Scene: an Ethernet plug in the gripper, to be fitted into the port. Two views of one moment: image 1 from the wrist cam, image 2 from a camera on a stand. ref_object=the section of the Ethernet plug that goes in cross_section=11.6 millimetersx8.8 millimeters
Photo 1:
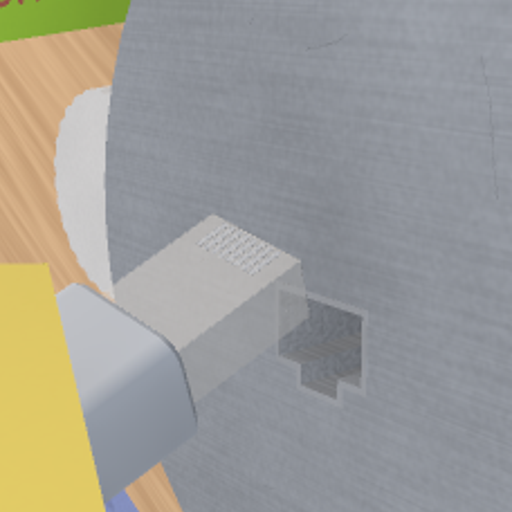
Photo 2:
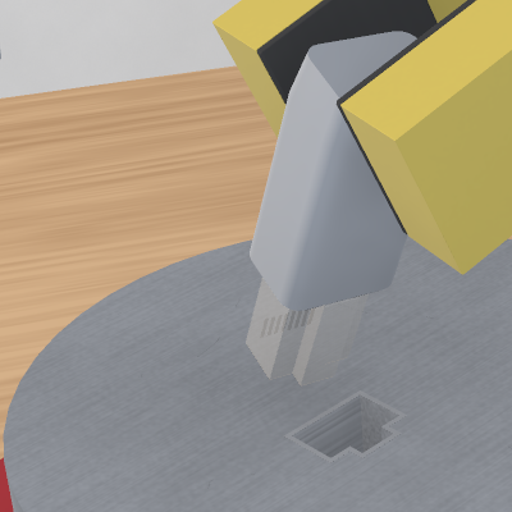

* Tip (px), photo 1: [262, 263]
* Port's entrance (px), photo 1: [319, 337]
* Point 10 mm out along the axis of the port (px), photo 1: [235, 361]
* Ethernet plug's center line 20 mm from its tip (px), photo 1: [94, 386]
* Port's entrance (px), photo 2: [345, 425]
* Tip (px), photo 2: [296, 351]
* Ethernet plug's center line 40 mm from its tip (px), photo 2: [366, 113]
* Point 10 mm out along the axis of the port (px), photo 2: [341, 359]
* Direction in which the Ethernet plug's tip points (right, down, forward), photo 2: [-0.24, 0.68, 0.69]
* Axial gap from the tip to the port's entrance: 7.1 mm
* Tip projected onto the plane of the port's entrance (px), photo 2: [300, 397]
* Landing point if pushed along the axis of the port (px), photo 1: [323, 247]

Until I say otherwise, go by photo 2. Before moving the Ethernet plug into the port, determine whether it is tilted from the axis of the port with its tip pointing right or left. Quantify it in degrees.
Left, 14°

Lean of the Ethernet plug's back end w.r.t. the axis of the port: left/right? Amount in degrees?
Right, 14°

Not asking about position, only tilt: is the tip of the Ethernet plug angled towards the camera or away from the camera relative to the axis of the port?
Away

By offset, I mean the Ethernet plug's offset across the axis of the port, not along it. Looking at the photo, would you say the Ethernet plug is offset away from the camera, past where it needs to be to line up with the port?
Yes

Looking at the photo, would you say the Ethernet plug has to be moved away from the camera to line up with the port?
No

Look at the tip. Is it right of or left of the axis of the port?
Left

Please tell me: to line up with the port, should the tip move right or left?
Right

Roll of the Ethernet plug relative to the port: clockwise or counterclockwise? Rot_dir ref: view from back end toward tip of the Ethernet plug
Clockwise

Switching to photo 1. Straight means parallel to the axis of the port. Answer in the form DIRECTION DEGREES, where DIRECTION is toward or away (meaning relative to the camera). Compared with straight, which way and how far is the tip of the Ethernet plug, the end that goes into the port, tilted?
toward 7

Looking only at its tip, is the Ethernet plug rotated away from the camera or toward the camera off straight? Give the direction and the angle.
Toward the camera, 7°
